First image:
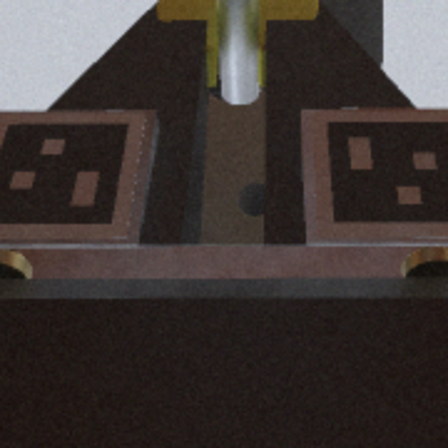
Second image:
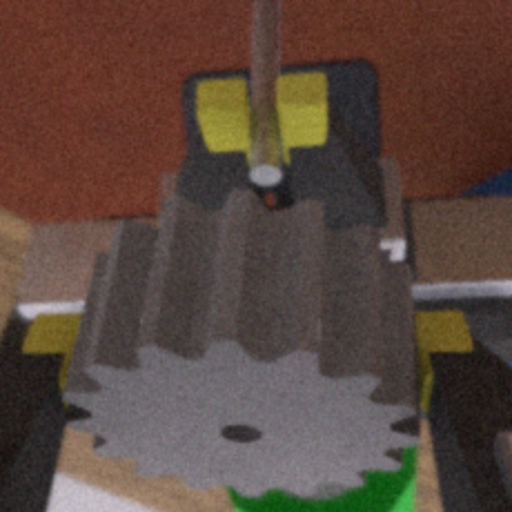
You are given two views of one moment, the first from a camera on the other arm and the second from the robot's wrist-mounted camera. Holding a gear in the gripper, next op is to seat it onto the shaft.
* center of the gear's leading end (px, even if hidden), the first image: (255, 199)
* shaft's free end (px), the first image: (240, 91)
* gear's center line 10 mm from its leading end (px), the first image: (260, 232)
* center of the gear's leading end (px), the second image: (253, 298)
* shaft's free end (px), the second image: (265, 175)
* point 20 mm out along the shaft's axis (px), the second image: (265, 280)
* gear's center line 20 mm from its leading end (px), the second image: (242, 416)
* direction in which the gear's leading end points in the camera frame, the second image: [0.07, -0.84, 0.53]
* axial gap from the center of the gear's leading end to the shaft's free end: 23.2 mm
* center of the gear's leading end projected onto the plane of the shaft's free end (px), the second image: (255, 176)
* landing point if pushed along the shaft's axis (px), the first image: (253, 91)

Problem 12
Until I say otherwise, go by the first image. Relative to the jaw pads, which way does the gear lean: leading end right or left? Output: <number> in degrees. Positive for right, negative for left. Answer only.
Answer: -3.7

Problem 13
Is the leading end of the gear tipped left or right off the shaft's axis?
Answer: left

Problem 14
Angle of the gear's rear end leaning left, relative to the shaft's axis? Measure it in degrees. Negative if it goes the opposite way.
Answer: -3.4

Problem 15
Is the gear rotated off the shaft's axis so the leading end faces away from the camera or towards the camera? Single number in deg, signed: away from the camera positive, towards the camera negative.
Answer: -6.4

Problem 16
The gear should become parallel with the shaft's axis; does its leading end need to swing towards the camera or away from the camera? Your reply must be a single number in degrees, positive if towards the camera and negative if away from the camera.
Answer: -6.4

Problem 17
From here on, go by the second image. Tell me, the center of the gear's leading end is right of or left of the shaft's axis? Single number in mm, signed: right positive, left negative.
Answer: -1.7

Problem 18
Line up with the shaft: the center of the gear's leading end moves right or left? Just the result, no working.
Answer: right
